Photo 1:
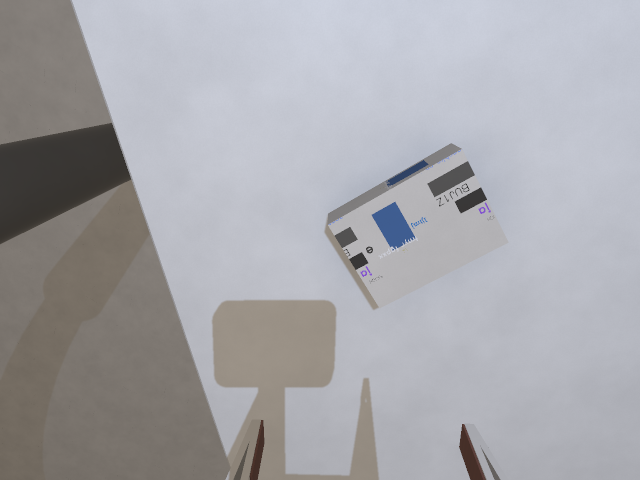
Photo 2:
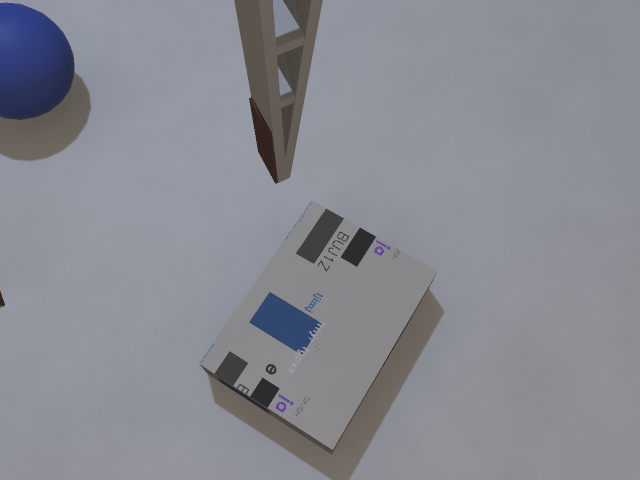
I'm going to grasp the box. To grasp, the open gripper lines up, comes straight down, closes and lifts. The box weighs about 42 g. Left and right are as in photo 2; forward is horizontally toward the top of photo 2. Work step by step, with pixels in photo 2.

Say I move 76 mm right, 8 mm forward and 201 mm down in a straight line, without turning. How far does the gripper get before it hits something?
Path of the gripper's tip: (137, 225) to (399, 370)
Height above the table: 194 mm to -8 mm
After 180 mm, a finger hits the box at (324, 398).
Answer: About 180 mm
